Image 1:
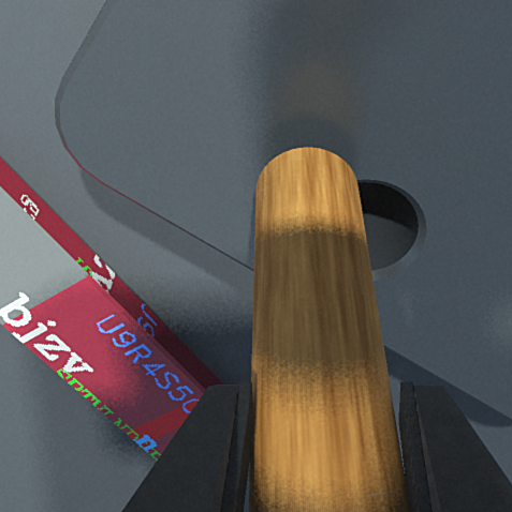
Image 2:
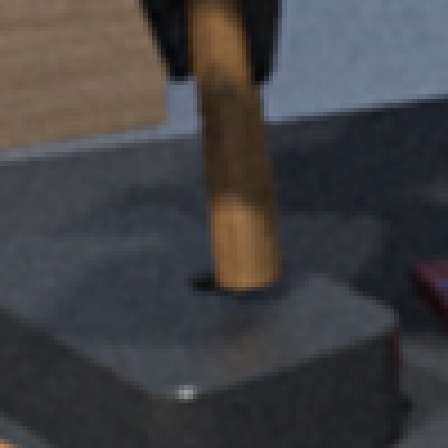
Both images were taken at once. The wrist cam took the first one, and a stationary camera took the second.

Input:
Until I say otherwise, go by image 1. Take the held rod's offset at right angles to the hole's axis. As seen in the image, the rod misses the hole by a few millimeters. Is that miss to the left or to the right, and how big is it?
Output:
To the left, 8.1 mm

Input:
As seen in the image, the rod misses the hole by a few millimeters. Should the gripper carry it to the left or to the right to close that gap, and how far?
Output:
To the right, 8.1 mm

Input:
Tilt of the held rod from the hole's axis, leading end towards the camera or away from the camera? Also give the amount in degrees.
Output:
1 degree away

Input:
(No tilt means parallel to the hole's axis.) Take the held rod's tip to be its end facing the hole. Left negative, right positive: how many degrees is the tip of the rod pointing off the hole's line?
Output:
-3°

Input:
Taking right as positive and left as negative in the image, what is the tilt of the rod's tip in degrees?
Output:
-3°

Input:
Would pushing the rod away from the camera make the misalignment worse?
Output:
No

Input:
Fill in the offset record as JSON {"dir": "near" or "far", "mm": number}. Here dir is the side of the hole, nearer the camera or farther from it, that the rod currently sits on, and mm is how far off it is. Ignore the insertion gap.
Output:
{"dir": "near", "mm": 9.8}
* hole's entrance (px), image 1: (365, 232)
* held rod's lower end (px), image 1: (307, 193)
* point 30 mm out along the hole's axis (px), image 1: (372, 373)
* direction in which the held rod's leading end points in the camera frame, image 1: [-0.05, -0.61, 0.79]
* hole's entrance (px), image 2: (229, 279)
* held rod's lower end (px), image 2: (249, 275)
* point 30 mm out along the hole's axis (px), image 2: (223, 142)
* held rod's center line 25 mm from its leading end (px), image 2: (236, 159)
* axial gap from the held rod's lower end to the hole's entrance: 4.9 mm
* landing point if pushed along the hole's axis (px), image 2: (250, 298)
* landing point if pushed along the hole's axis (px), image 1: (307, 175)

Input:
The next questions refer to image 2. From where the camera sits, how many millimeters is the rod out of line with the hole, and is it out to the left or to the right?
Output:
4.2 mm, to the right

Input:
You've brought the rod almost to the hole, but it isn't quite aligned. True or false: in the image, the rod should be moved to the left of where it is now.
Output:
True

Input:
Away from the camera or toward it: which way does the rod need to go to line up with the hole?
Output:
away
